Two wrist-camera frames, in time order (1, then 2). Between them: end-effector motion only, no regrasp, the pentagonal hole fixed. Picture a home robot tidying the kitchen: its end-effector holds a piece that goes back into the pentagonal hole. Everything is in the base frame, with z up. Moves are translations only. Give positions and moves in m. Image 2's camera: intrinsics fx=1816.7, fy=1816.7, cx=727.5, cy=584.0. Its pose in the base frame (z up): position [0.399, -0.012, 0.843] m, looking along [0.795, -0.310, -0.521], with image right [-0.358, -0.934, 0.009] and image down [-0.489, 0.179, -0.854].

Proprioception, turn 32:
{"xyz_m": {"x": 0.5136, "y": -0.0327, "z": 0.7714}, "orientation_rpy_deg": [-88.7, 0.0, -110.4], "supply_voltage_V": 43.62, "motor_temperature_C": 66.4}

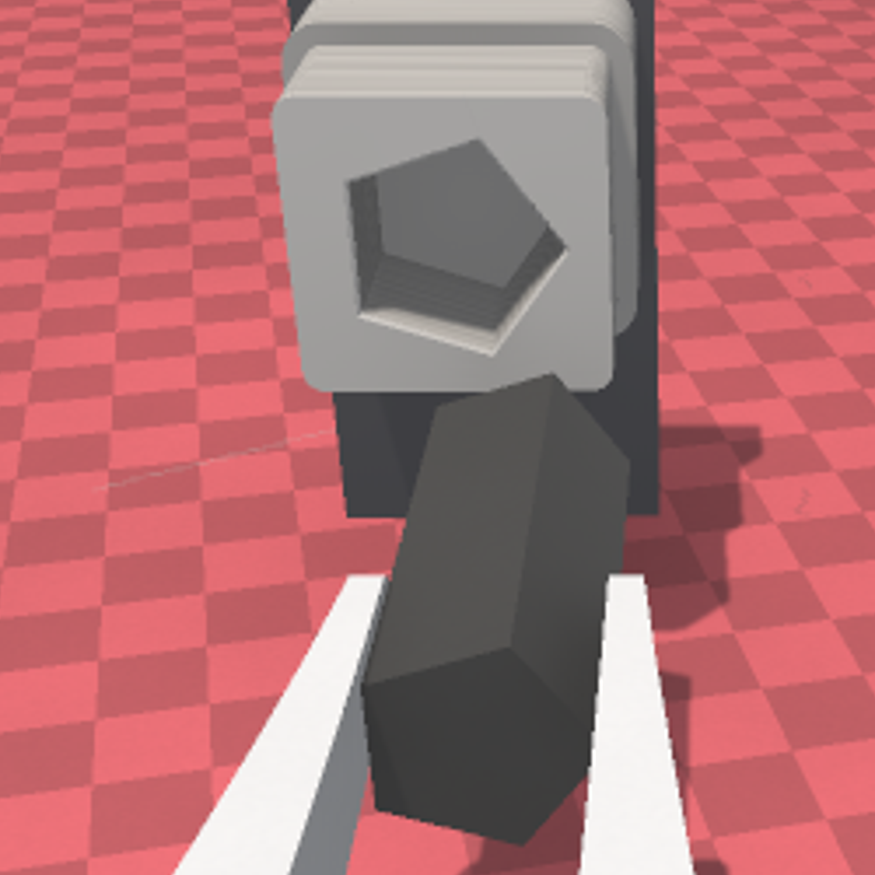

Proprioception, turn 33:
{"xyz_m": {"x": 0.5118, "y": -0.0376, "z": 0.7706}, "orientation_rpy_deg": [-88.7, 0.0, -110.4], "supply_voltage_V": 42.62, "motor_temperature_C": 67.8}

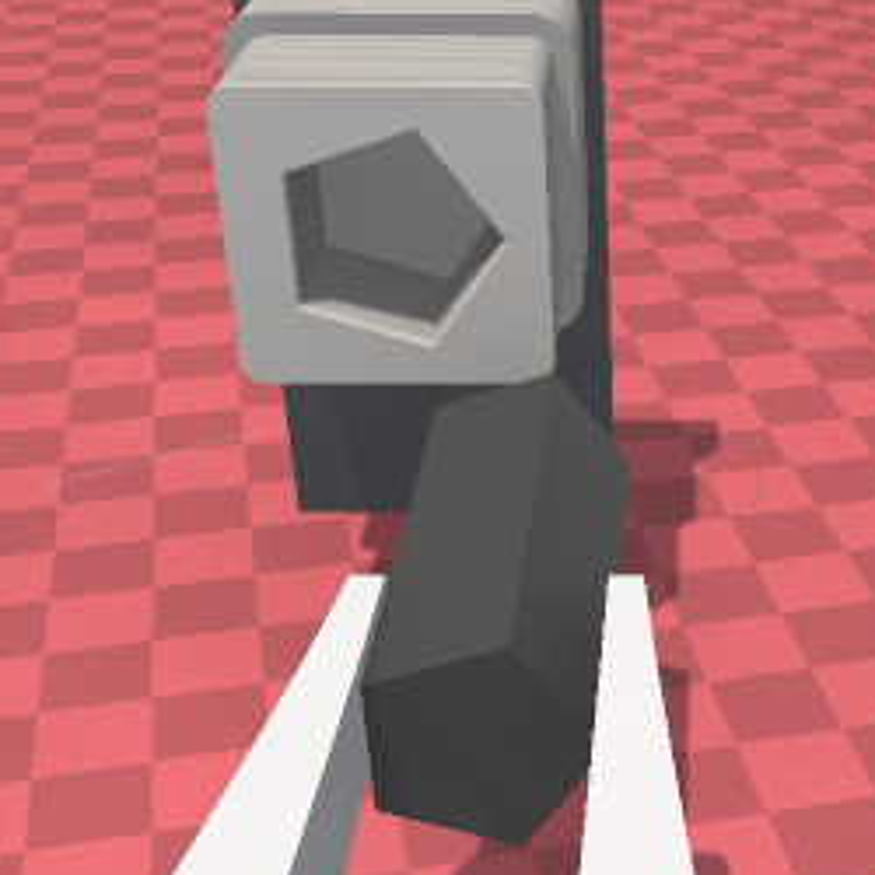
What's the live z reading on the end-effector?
0.7706 m

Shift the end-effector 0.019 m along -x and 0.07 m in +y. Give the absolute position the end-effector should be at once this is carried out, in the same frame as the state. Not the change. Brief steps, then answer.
Now at {"x": 0.5118, "y": -0.0376, "z": 0.7706}
Move by {"x": -0.0190, "y": 0.0700, "z": 0.0000}
x: 0.5118 - 0.0190 = 0.4928
y: -0.0376 + 0.0700 = 0.0324
z: 0.7706 + 0.0000 = 0.7706
Answer: {"x": 0.4928, "y": 0.0324, "z": 0.7706}
